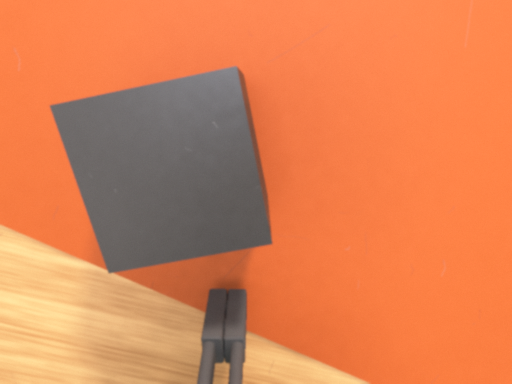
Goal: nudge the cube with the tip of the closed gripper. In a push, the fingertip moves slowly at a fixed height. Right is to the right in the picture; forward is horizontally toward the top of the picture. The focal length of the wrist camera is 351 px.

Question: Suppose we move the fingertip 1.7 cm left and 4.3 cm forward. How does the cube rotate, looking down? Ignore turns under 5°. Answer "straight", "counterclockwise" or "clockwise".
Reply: clockwise

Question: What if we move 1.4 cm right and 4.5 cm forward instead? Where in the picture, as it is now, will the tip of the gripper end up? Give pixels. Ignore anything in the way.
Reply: (268, 175)
